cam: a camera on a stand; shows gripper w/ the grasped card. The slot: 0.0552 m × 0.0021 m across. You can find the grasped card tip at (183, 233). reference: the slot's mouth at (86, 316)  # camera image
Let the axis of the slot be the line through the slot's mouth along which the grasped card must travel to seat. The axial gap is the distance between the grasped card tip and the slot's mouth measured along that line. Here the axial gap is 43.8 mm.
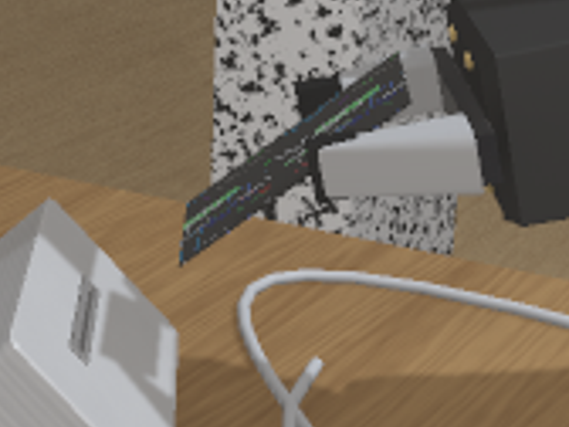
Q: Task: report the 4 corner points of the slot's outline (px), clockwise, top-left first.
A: (90, 284), (94, 288), (83, 352), (78, 348)
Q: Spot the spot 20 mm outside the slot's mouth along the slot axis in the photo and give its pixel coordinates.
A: (131, 281)
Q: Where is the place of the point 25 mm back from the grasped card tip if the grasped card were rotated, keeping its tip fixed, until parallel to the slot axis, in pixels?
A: (242, 186)
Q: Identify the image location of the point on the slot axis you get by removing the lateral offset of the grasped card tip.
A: (186, 237)
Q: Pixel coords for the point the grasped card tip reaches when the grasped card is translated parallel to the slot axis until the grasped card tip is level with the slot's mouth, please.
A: (83, 312)
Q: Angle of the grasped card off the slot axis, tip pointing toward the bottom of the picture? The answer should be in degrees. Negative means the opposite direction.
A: -3
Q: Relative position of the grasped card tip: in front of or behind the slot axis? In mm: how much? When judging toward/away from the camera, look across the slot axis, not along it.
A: Can't tell exactly from this view: probably between 9 mm in front and 7 mm behind. A closer look or another angle would help.
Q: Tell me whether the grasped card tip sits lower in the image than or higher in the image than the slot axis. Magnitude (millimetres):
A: 2 mm higher
